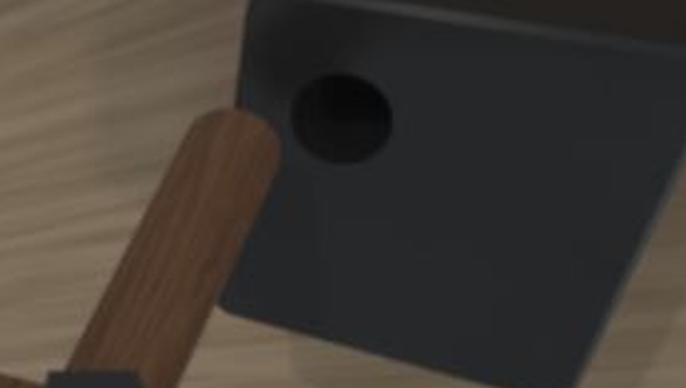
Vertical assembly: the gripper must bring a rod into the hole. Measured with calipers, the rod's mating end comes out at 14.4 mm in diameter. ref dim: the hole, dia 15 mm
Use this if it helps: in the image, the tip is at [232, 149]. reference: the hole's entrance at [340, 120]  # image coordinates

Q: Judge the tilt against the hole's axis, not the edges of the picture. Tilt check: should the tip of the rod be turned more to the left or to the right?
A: right
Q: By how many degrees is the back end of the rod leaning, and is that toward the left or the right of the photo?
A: 6°, toward the right.
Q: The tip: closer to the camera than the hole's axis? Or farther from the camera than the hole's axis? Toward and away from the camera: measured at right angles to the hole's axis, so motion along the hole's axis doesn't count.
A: Farther
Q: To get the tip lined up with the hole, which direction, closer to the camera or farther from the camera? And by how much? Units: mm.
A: Closer, 3.8 mm
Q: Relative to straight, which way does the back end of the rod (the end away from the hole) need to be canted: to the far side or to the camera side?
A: Camera side
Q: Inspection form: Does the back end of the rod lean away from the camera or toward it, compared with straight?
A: The back end leans 3° away from the camera.
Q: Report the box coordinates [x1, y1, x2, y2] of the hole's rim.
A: [290, 73, 393, 164]
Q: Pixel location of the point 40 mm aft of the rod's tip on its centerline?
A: [138, 342]
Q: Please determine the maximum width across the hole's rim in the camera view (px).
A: 103 px
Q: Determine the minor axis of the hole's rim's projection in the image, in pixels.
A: 90 px
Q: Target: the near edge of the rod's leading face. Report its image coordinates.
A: [253, 114]
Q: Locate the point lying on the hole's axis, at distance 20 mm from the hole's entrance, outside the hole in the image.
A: [292, 197]
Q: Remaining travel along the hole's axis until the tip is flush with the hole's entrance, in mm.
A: 12.7 mm
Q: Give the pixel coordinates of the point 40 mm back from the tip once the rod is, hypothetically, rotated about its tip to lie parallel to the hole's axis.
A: [117, 318]
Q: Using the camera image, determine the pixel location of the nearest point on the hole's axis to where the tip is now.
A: [310, 168]
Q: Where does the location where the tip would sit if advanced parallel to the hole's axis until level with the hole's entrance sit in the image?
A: [263, 103]
